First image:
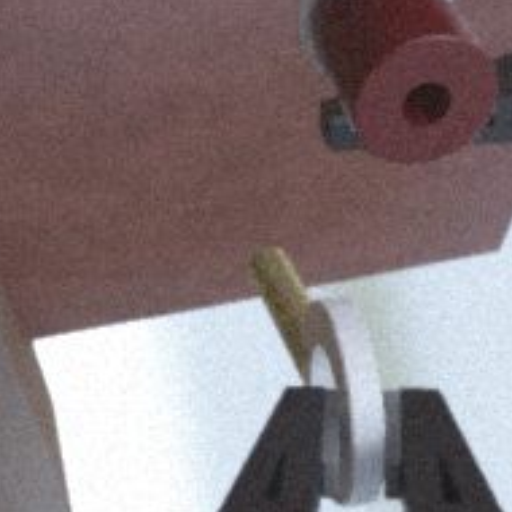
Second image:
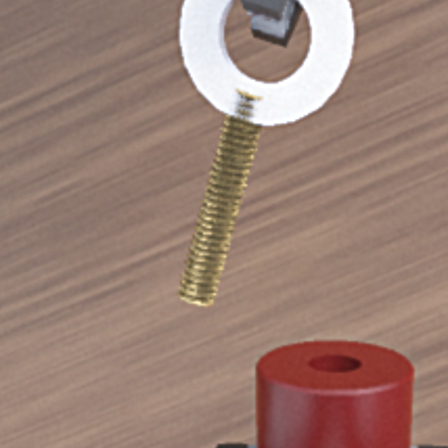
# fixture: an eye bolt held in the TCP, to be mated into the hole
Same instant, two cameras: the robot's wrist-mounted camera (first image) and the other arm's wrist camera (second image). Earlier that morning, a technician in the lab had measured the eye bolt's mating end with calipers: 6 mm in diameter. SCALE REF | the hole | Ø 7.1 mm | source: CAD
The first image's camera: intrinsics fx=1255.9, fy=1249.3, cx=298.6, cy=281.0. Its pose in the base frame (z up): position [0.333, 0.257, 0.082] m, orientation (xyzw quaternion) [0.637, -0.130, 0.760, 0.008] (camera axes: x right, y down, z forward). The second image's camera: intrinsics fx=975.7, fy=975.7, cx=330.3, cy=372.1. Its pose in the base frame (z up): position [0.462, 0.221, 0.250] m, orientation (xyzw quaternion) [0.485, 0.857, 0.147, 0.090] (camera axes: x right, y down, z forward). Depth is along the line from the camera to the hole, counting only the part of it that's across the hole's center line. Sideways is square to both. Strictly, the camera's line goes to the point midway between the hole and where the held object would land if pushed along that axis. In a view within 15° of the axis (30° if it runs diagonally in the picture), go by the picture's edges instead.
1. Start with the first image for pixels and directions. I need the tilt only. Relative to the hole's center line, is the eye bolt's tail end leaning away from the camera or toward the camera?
Toward
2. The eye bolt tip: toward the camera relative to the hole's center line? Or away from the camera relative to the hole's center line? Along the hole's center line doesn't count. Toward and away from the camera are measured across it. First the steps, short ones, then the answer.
The first image: tip at (268, 265), hole at (426, 104)
The second image: tip at (195, 299), hole at (335, 363)
Let g be the gap along the axis, d the offset away from the first image's camera, and s the offset to the right in the first image
s ≈ -29.3 mm
In the first image it looks 8.0 mm out along the axis: 0.62 g + 0.78 d + 0.11 s = 8.0
In the second image it looks 9.4 mm out along the axis: 0.94 g - 0.1 d - 0.31 s = 9.4
Solving: g = 1.7 mm, d = 13.0 mm
Final answer: Away
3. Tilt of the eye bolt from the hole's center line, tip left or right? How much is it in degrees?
Left, 6°
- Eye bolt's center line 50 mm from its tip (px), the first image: (363, 445)
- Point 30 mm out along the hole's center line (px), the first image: (506, 239)
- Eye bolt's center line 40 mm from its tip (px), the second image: (266, 36)
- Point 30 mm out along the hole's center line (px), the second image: (339, 128)
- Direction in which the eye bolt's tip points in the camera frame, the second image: [-0.30, 0.89, 0.34]
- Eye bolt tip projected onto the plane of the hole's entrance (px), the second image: (195, 310)
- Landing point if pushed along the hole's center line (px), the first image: (265, 258)
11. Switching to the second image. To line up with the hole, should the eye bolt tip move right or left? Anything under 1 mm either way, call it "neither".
Right
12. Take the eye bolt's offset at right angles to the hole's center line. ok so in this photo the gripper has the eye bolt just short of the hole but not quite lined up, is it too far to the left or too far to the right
too far to the left
